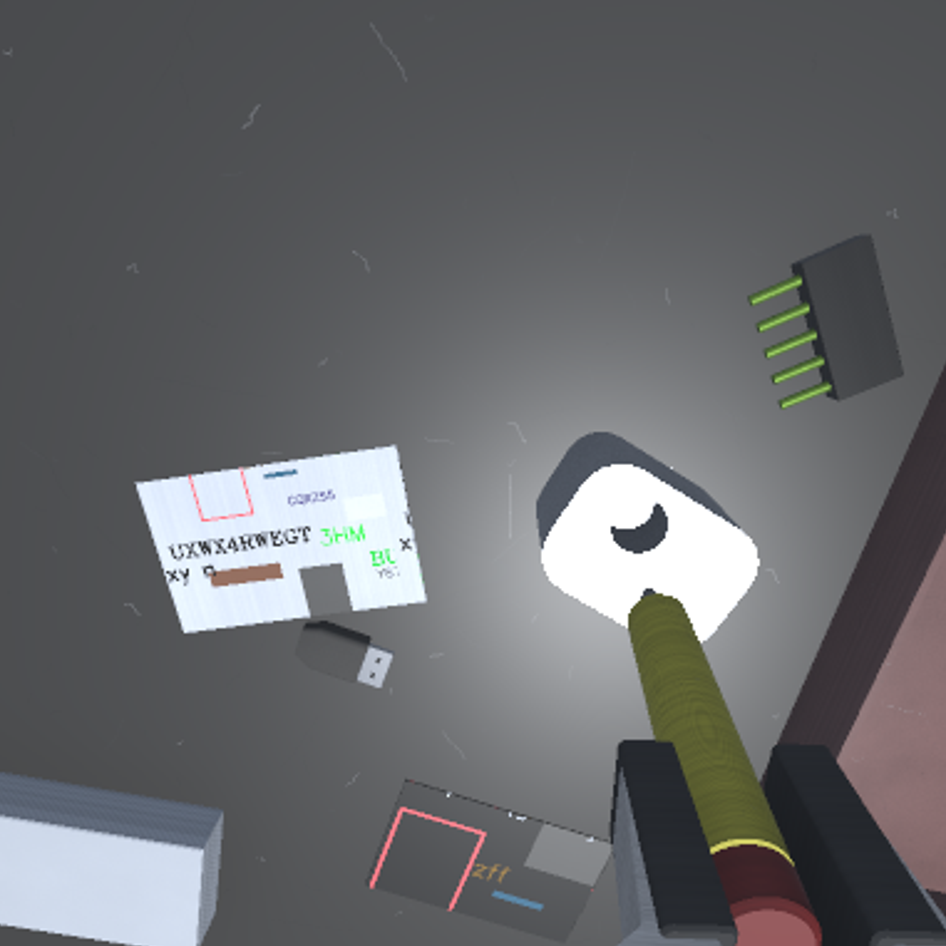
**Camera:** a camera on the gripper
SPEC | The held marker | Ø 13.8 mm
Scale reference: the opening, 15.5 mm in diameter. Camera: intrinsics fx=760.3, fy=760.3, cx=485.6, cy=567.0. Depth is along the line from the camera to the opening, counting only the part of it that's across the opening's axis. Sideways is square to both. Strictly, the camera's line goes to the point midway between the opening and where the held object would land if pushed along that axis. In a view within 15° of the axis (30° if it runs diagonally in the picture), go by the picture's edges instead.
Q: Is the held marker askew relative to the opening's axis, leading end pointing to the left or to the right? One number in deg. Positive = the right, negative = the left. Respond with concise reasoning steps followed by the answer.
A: Leading end at (647, 589)
50 mm back along its center line: (681, 694)
If it were straight, that would be at (693, 692)
The difference has a component of 12.0 px to the left
At about 5.36 px/mm, that's 12.0 / 5.36 = 2.2 mm
Its rear end leans asin(2.2 / 50) = 3° that way, so its leading end points to the right
Final answer: +3
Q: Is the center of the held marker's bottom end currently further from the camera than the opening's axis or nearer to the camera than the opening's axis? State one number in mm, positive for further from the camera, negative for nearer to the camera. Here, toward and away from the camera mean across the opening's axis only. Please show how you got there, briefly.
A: Leading end at (647, 589), opening at (639, 526)
Gap along the axis ≈ 17.2 mm
Pushed straight in, it lands at (636, 564)
Its miss has a component of 33.2 px further from the camera
Scale that way ≈ 3.46 px/mm
Offset = 33.2 / 3.46 = 9.6 mm
Final answer: +9.6
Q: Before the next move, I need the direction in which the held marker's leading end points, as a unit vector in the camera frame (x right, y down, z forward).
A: [0.07, -0.37, 0.93]
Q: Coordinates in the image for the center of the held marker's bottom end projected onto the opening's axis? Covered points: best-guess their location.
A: (651, 548)
